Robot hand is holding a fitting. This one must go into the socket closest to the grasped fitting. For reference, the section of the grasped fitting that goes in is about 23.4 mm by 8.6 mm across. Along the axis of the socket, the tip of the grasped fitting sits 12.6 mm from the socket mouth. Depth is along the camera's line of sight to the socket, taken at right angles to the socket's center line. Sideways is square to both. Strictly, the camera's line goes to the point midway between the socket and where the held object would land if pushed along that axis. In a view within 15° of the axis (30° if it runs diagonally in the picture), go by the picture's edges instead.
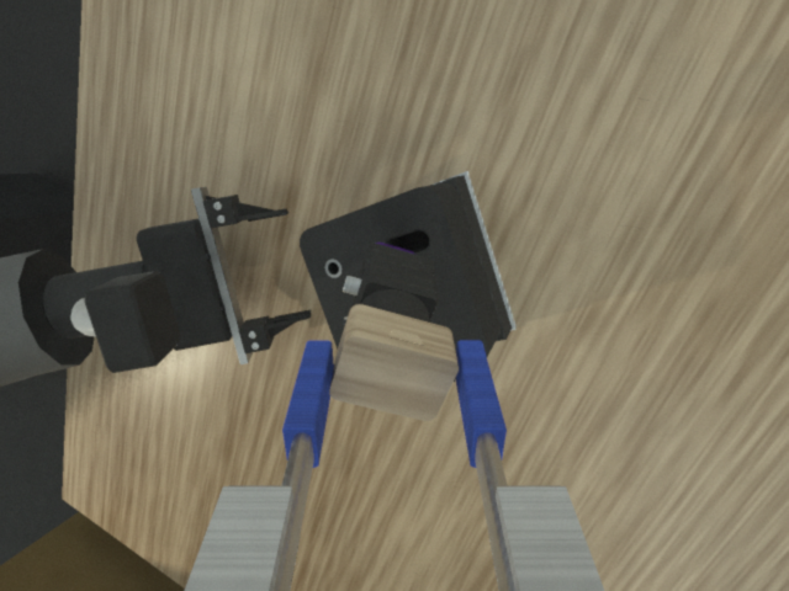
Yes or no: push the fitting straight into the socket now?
No. Tilt the fitting's rear end 22° up in the image and 14° farther from the camera, pivoting on its tip. Turn it 41° counterclockwise, as seen from its rear end. Shift the fitting 1.4 mm up in the image and 2.0 mm closer to the camera. Then push it straight in.

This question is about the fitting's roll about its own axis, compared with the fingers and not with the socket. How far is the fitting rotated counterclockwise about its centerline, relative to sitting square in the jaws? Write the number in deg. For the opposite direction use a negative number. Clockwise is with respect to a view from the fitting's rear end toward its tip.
-18
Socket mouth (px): (405, 245)
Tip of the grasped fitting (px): (393, 254)
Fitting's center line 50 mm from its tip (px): (393, 309)
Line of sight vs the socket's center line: 23°
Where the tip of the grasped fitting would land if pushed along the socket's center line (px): (403, 249)
